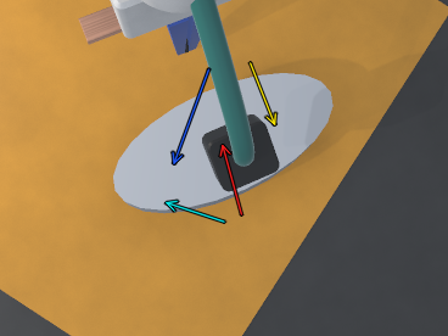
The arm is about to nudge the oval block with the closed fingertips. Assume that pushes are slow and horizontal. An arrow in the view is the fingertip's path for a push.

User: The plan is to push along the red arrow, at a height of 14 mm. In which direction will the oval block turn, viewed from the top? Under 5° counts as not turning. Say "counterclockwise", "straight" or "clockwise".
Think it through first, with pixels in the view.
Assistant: The push goes from (241, 214) to (222, 145).
In the view, it goes mostly up.
The center of mass is at (222, 144).
The push's line passes through the center of mass.
Pushing up, through the center of mass, slides it with almost no turn.
Answer: straight
